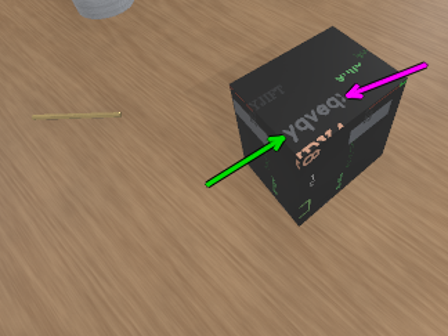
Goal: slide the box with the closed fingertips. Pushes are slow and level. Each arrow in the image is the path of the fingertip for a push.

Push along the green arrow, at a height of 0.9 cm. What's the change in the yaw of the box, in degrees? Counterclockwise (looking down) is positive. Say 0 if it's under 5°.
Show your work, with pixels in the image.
The push goes from (208, 184) to (282, 138).
In the image, it goes mostly right.
The center of mass is at (316, 124). Projected to the push's height, it's at (314, 152).
The push's line passes above the center of mass.
Pushing right, above the center of mass, turns it clockwise.
Answer: -23
